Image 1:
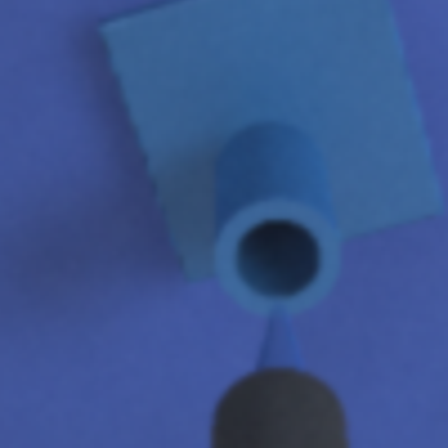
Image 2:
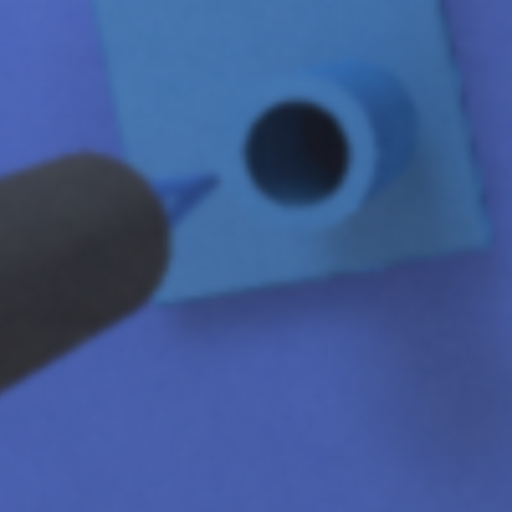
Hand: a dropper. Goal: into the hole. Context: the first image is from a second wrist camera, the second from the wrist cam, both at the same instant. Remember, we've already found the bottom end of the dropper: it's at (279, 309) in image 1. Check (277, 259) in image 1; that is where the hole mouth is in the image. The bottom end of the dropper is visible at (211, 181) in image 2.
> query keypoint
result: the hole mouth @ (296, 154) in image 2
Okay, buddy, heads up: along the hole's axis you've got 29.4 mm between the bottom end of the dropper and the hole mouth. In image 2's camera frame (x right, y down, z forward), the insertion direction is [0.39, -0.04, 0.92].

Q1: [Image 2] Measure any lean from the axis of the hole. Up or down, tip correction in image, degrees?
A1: Down 2°

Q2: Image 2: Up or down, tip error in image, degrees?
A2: Up 2°

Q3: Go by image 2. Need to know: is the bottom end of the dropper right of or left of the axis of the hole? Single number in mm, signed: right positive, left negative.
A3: -4

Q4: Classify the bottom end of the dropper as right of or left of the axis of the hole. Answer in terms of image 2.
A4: left

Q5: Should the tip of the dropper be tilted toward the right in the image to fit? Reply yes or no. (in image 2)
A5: no

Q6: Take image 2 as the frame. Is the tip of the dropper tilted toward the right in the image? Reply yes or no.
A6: yes
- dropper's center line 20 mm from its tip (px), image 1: (279, 363)
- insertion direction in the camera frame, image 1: [-0.03, -0.50, 0.87]
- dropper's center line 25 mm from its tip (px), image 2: (141, 214)
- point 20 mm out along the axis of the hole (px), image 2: (263, 169)
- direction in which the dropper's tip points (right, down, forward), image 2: [0.43, -0.07, 0.90]
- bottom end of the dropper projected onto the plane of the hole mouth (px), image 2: (265, 157)
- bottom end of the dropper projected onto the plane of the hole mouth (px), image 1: (273, 235)
